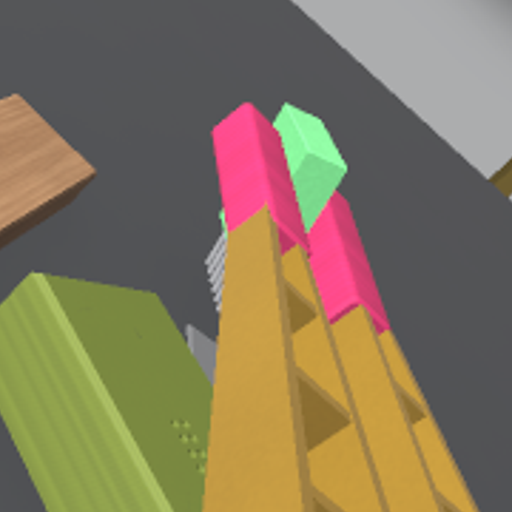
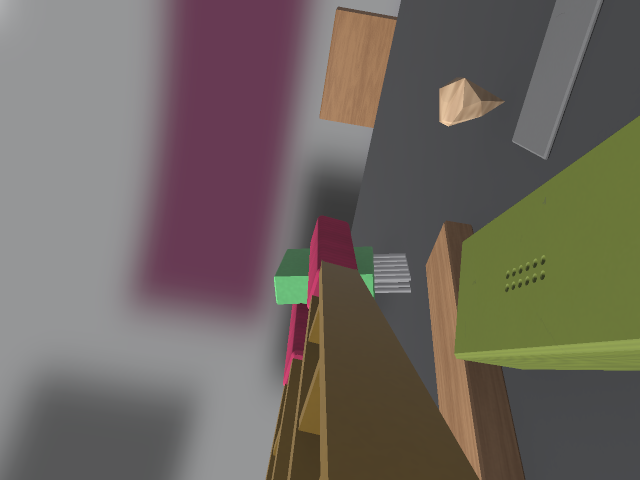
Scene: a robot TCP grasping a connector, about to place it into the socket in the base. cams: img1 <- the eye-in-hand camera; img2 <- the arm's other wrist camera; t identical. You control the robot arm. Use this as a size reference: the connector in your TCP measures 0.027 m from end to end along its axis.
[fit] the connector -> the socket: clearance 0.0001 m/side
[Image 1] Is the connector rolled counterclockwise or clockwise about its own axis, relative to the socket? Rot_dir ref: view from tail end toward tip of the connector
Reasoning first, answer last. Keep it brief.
Across its tip, its midline runs from (210, 285) to (231, 293)
Matched to the socket, that would run from (213, 289) to (228, 289)
So it's rolled about 34° clockwise
So: Clockwise
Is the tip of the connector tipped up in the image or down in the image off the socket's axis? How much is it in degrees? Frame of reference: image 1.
13 degrees down
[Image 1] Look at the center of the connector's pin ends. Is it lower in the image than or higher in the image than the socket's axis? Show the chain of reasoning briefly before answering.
Tip at (221, 289), socket at (201, 461)
Gap along the axis ≈ 16.2 mm
Pushed straight in, it lands at (148, 359)
Its miss has a component of 110.2 px up in the image
Scale that way ≈ 7.0 px/mm
Offset = 110.2 / 7.0 = 15.7 mm
So: Higher
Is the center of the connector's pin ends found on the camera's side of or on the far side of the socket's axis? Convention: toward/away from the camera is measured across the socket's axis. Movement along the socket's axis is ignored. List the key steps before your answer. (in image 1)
Image 1: tip at (221, 289), socket at (201, 461)
Image 2: tip at (407, 271), socket at (523, 274)
Let g be the gap along the axis, d the offset away from image 1's camera, and s the offset downward in image 1
s ≈ -15.8 mm
In image 1 it looks 18.0 mm out along the axis: 0.88 g + 0.47 d + 0.03 s = 18.0
In image 2 it looks 3.3 mm across the axis (down is positive): -0.77 d - 0.64 s = 3.3
Solving: g = 16.3 mm, d = 8.8 mm
So: Far side
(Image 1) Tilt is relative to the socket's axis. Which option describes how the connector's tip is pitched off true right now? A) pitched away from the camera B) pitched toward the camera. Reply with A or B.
A
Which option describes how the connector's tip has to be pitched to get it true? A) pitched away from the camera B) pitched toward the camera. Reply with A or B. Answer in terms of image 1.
B
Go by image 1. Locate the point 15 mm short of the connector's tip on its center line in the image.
(272, 205)
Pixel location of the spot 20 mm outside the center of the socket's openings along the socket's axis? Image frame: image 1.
(300, 371)
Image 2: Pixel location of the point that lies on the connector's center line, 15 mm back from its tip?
(337, 273)
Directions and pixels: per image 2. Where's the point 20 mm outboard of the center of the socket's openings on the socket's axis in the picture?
(410, 256)
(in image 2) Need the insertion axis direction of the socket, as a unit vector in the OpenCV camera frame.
[0.99, 0.16, 0.02]
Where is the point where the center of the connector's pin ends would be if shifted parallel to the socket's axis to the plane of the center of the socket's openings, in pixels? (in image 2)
(483, 283)
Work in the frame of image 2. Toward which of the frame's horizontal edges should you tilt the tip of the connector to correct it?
Toward the bottom edge
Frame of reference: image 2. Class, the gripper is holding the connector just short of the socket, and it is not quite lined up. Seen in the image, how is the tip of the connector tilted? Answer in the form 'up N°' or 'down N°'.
up 11°
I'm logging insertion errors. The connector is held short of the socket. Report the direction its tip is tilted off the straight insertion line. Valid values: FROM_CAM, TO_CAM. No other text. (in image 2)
TO_CAM
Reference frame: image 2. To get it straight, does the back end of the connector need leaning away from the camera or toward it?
Toward the camera
